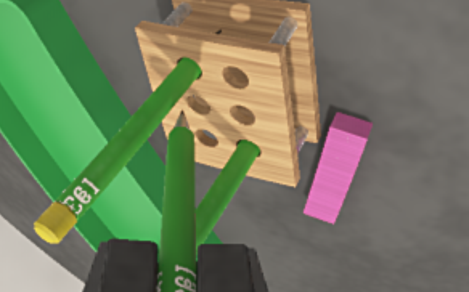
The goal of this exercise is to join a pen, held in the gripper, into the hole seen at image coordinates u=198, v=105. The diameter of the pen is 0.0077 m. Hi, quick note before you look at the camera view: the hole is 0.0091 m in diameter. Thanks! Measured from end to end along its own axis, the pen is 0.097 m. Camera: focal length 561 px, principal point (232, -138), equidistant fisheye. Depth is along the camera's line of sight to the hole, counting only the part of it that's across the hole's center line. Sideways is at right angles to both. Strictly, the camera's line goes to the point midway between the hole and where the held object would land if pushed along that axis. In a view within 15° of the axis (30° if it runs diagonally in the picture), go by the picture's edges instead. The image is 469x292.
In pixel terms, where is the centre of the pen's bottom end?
(182, 111)
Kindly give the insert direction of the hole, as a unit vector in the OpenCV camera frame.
[0.43, -0.33, 0.84]
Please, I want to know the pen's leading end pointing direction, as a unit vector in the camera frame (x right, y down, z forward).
[-0.07, -0.03, 1.00]
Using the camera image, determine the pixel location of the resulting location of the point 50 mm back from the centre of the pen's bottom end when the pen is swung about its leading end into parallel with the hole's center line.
(90, 223)
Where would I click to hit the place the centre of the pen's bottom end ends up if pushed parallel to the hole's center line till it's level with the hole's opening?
(197, 91)
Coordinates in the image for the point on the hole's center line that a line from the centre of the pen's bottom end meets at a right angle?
(183, 124)
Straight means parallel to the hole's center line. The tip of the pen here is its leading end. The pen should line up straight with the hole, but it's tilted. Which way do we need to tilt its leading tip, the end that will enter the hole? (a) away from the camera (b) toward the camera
b
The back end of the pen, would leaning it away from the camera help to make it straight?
Yes
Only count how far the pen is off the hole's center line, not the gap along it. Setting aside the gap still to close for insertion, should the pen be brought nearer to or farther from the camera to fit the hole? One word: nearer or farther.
farther
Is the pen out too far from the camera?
No
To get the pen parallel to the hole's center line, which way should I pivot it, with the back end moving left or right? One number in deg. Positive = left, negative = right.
16
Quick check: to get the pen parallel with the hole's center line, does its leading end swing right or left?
Right
